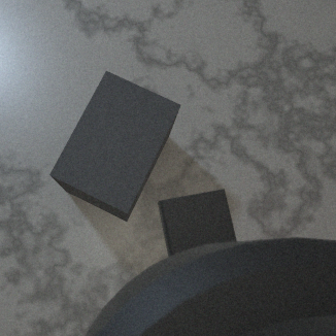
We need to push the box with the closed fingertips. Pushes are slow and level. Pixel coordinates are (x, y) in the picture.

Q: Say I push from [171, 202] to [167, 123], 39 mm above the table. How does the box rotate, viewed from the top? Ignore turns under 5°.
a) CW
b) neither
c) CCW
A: c
